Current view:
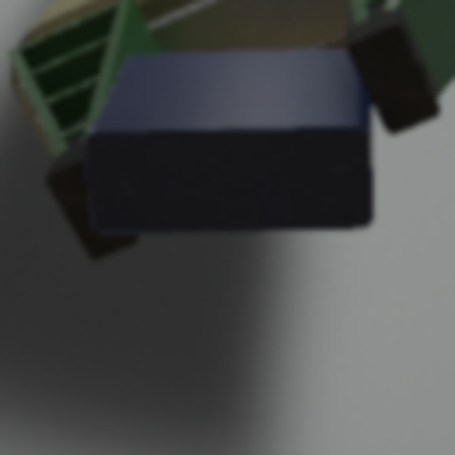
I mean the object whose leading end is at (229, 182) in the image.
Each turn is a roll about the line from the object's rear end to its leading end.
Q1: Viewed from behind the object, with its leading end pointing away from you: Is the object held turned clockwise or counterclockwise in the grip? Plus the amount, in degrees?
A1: Counterclockwise, 23°
